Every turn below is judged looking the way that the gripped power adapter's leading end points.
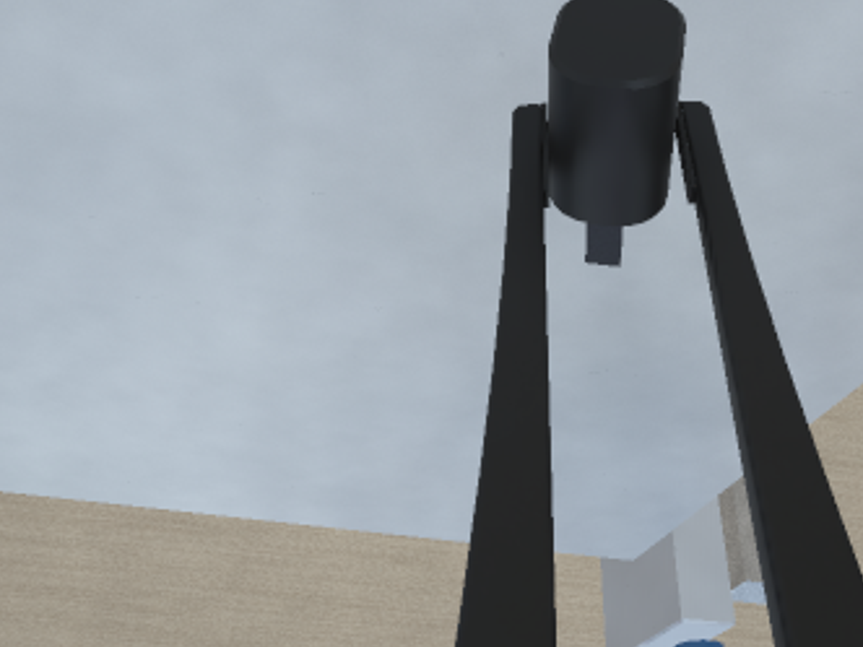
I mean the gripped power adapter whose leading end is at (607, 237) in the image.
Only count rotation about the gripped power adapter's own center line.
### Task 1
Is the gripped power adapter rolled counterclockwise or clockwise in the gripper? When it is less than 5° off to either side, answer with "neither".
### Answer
clockwise
